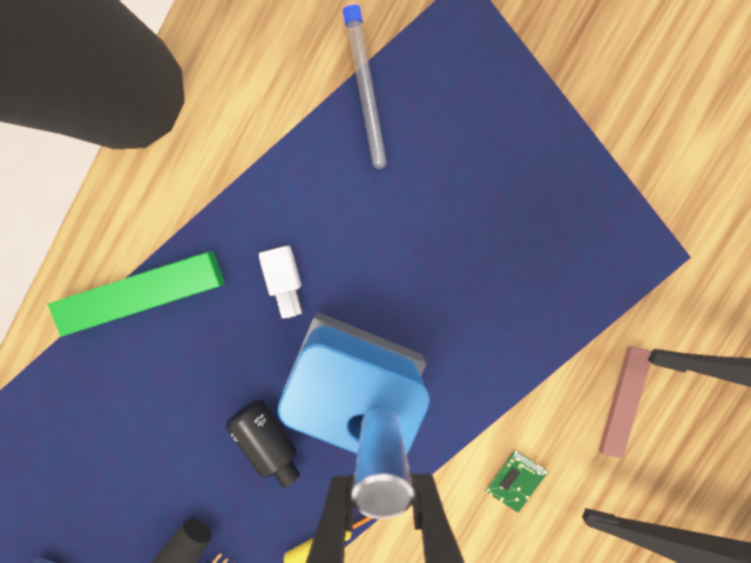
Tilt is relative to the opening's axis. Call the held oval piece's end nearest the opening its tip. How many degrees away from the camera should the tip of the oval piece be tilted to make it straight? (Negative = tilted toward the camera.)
-8°
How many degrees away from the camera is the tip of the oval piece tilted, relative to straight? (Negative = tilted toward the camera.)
8°
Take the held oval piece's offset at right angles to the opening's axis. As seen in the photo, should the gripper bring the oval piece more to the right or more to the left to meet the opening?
It should bring it more to the left.
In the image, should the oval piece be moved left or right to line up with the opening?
Left
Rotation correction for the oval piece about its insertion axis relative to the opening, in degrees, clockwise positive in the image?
+24
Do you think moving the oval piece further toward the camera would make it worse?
Yes
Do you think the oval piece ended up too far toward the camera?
Yes
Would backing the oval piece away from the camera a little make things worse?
No
